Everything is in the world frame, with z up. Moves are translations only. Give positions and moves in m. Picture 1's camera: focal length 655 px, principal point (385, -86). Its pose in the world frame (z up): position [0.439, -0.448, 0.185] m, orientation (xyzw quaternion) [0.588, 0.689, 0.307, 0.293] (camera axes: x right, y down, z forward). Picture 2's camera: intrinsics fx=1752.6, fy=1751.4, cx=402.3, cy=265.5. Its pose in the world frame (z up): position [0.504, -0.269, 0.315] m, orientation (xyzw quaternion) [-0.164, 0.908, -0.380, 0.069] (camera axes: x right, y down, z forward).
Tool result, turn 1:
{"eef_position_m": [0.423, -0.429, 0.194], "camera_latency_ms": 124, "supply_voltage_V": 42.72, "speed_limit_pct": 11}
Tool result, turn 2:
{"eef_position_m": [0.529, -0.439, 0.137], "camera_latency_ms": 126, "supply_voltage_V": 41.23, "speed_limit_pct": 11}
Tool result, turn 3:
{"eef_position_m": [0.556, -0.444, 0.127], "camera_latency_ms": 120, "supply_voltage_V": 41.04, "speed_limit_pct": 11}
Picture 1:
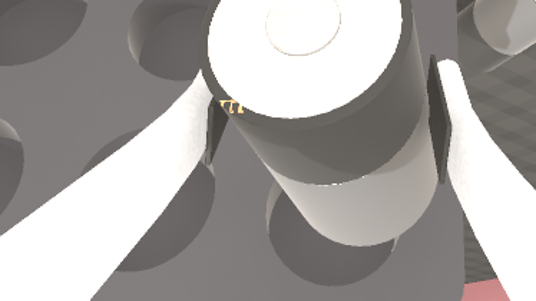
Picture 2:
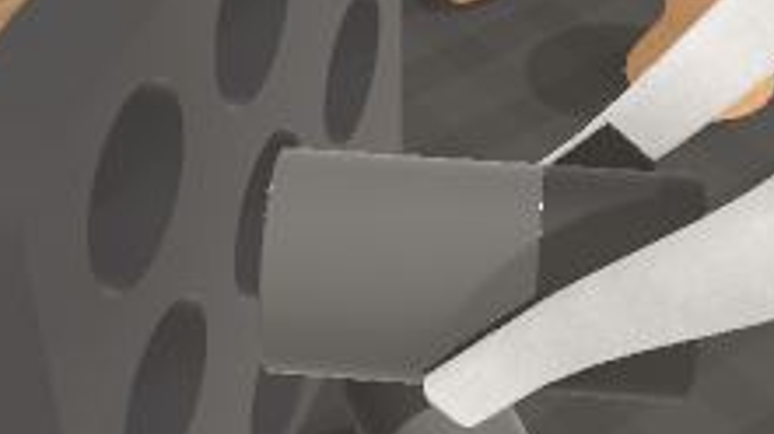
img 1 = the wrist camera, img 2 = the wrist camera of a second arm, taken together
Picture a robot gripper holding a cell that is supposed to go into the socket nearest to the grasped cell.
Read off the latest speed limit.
11%
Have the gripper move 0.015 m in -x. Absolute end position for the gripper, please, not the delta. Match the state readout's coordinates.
[0.541, -0.444, 0.127]
